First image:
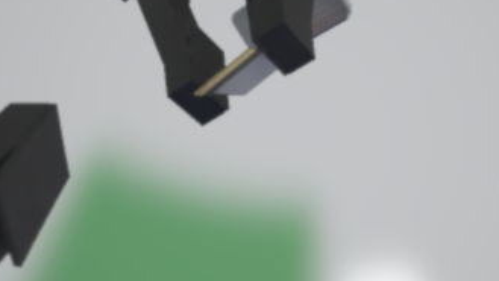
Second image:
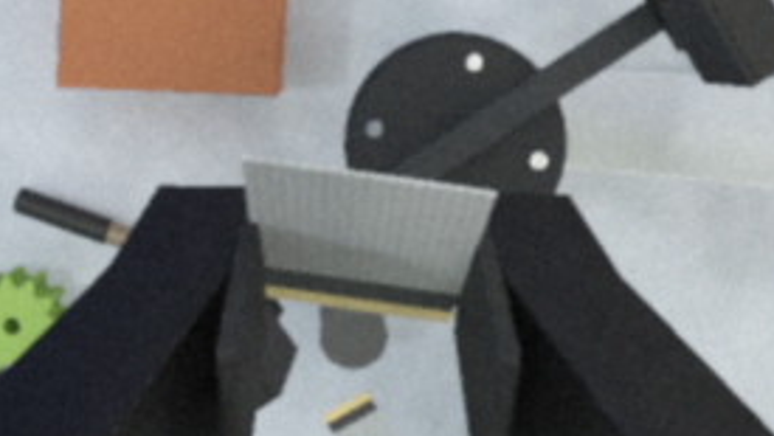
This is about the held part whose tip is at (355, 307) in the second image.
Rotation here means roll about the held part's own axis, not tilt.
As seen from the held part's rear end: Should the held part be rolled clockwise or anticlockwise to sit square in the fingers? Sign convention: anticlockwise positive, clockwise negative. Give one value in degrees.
7
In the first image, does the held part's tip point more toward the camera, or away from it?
toward
